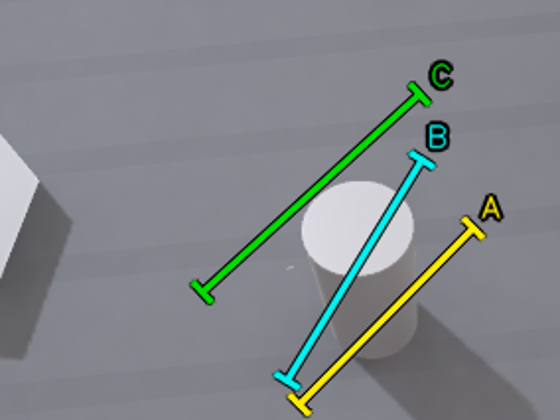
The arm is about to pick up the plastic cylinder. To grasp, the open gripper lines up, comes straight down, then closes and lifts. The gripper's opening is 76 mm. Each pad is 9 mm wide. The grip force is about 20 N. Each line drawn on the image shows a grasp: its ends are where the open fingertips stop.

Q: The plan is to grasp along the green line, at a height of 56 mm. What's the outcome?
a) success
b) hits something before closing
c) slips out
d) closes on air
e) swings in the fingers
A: d
